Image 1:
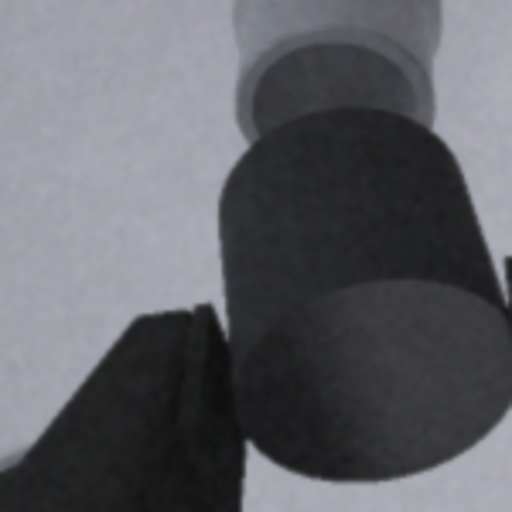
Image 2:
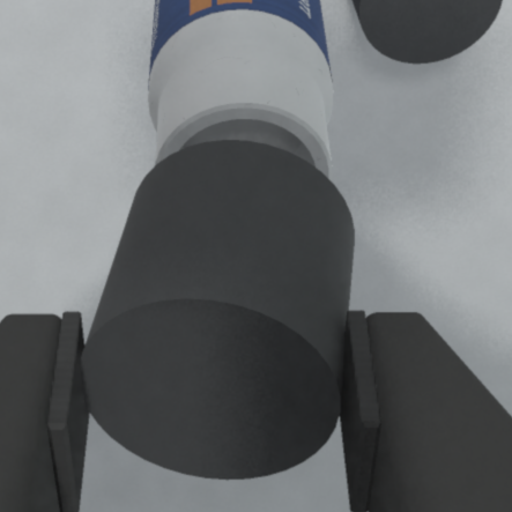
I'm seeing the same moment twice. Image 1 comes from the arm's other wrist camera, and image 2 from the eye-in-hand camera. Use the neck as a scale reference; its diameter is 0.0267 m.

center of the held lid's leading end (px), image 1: (343, 209)
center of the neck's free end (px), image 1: (335, 111)
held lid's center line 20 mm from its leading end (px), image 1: (367, 320)
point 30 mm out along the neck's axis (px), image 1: (329, 268)
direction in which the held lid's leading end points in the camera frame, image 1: [-0.17, -0.62, 0.76]
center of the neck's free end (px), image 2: (243, 179)
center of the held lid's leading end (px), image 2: (242, 231)
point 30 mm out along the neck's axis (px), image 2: (248, 320)
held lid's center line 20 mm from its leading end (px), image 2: (220, 333)
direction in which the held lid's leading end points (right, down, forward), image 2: [0.13, -0.64, 0.75]
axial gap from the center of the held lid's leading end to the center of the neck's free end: 16 mm
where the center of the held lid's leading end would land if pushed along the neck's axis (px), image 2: (239, 161)
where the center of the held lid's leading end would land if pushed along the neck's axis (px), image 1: (345, 130)

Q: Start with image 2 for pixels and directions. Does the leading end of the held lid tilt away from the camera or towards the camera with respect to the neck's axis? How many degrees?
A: 1 deg away

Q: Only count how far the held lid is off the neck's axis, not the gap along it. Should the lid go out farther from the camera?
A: Yes

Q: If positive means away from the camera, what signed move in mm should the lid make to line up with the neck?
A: +3 mm

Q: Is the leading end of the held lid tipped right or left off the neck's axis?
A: right

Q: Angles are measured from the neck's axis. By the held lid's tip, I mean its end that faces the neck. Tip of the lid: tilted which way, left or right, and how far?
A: 9° to the right

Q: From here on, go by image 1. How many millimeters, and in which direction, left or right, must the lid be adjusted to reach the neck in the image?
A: 1 mm, left

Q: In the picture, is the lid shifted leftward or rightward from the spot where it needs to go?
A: It's shifted rightward.

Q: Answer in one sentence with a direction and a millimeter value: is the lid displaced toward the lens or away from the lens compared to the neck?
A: It is displaced 3 mm away from the lens.
